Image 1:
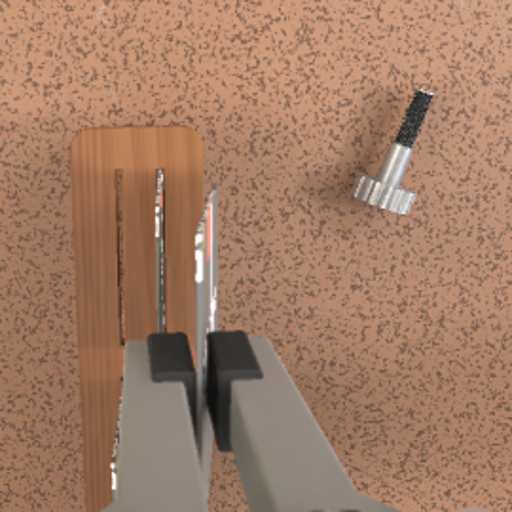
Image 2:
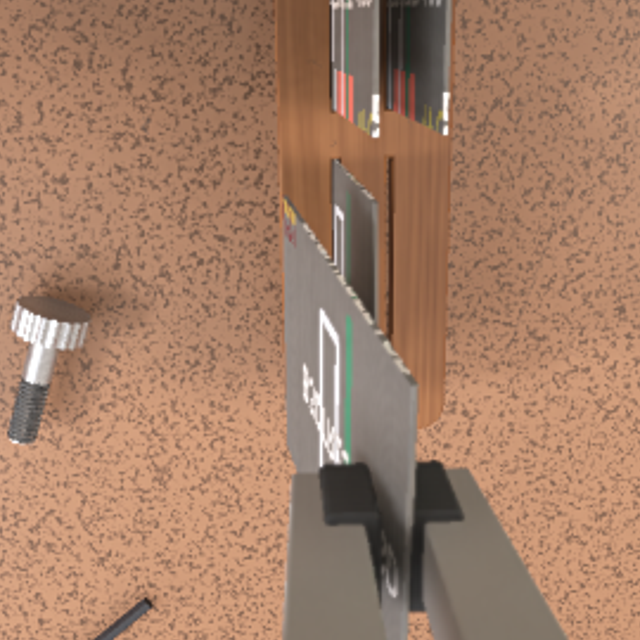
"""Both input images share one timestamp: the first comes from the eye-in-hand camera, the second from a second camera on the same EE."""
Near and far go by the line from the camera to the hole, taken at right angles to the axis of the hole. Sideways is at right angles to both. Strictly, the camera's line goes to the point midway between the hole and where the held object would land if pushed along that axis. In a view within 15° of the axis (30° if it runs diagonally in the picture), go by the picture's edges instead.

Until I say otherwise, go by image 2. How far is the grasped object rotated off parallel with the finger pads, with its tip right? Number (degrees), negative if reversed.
-9
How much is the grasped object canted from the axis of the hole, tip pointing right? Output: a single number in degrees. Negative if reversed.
-2
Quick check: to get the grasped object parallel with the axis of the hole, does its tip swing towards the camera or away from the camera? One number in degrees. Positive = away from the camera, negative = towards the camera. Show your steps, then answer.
Tip at (286,326)
50 mm back along its center line: (342,443)
If it were straight, that would be at (315,422)
The difference has a component of 32.6 px away from the camera
At about 5.86 px/mm, that's 32.6 / 5.86 = 5.6 mm
Its back end leans asin(5.6 / 50) = 6° that way, so its tip points towards the camera
So: 6
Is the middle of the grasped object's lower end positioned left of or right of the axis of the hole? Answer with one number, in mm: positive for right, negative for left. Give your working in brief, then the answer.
Tip at (286,326), hole at (388,275)
Gap along the axis ≈ 30.8 mm
Pushed straight in, it lands at (275,286)
Its miss has a component of 105.8 px left
Scale that way ≈ 4.31 px/mm
Offset = 105.8 / 4.31 = 24.5 mm
So: -24.5
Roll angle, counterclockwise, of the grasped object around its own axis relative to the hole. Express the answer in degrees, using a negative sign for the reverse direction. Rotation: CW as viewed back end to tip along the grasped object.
0
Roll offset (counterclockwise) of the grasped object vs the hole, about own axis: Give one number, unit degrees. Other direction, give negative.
0
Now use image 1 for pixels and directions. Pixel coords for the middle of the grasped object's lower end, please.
(216,286)
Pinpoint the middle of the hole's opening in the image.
(121,260)
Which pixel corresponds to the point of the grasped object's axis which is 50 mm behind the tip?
(208,341)
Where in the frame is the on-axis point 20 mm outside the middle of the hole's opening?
(116,280)
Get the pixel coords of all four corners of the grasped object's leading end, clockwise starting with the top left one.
(214,188), (217,188), (217,380), (214,380)
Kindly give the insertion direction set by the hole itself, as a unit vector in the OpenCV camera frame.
[0.06, -0.25, 0.97]
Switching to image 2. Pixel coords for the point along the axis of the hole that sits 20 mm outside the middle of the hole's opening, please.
(405,298)
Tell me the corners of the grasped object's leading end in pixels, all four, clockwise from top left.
(282,202), (287,202), (290,437), (286,437)
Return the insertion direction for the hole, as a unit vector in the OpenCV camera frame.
[-0.09, -0.33, 0.94]
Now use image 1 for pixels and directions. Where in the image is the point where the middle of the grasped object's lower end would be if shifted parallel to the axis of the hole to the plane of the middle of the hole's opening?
(210,255)
